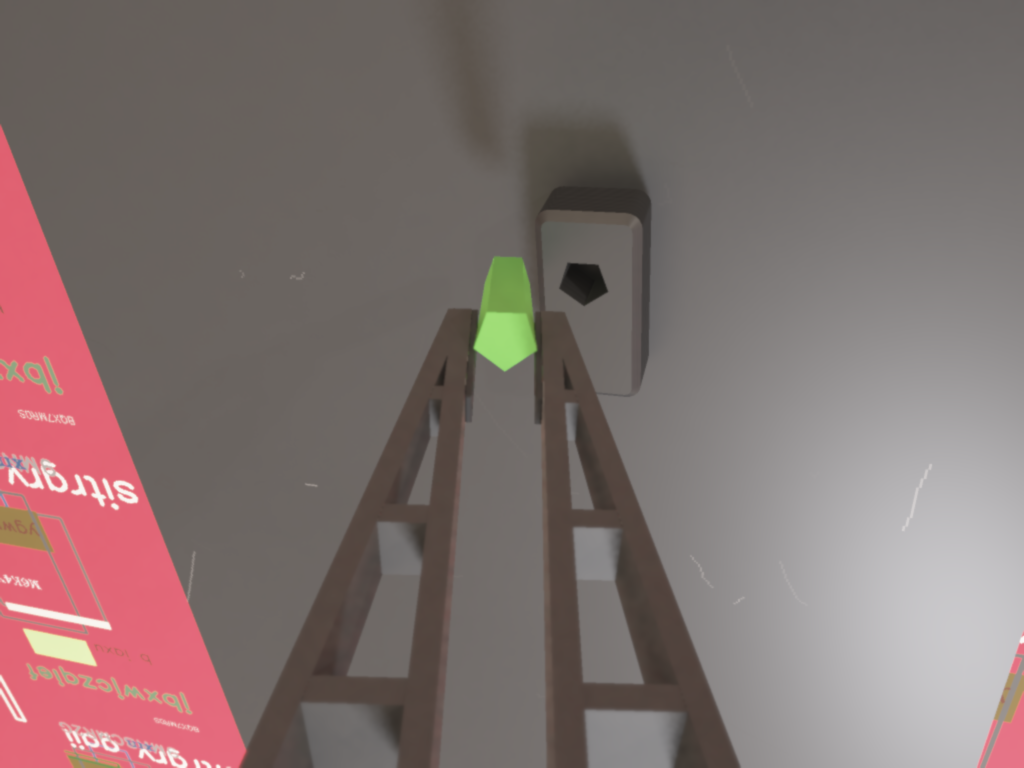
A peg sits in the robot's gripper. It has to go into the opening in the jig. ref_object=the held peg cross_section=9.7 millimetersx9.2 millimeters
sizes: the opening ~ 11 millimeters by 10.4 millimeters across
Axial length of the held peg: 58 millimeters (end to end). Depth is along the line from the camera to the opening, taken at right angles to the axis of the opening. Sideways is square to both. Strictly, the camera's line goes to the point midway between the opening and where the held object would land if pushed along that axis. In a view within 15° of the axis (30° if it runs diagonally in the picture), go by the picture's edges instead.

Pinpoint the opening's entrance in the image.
(583, 282)
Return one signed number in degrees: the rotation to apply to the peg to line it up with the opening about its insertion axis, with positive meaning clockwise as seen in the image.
-3
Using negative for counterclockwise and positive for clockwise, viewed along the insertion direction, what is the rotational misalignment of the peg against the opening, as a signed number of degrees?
+3°
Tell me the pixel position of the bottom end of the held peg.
(507, 276)
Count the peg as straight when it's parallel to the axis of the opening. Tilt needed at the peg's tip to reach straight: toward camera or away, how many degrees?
Toward, 23°
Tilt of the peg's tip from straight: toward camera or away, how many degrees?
Away, 23°
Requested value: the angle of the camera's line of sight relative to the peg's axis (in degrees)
10
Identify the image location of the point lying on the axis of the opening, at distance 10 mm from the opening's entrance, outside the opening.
(573, 305)
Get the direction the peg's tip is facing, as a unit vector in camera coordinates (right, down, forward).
[0.00, -0.28, 0.96]
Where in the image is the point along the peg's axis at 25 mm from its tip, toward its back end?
(506, 298)
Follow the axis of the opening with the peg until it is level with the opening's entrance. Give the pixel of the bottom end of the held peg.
(512, 268)
